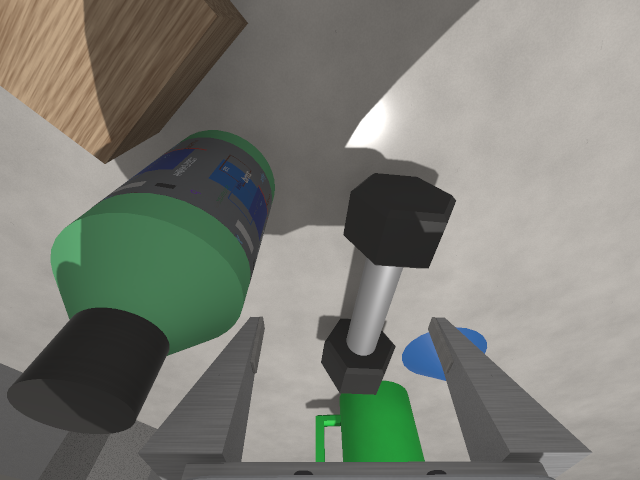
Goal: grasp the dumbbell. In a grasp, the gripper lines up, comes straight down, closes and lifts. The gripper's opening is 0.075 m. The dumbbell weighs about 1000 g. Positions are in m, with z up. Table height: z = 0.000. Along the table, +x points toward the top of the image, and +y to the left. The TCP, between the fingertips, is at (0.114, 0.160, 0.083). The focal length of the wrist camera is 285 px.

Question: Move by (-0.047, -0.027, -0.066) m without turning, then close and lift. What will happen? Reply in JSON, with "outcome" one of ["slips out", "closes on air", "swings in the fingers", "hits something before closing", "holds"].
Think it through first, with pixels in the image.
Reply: Open fingertips: (322, 291) and (423, 291)
Their height above the table: 0.018 m
Way in: clear.
The fingers overlap it by 0.020 m from their tips.
Width at the pads: 0.024 m
Once gripped, the pads press on it about 5° from head-on.
Weight: about 1000 g
Center of mass: (373, 299), 0.001 m horizontally from the middle of where it's gripped
The pads can hold that.
Answer: {"outcome": "holds"}

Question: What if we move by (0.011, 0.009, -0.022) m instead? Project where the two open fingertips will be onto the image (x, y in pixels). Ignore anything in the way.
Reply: (250, 272) and (402, 272)

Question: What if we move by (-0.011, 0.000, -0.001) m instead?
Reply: (267, 335) and (423, 335)

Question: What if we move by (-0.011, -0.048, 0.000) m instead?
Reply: (368, 337) and (524, 337)

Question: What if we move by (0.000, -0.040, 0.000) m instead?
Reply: (353, 321) and (518, 322)
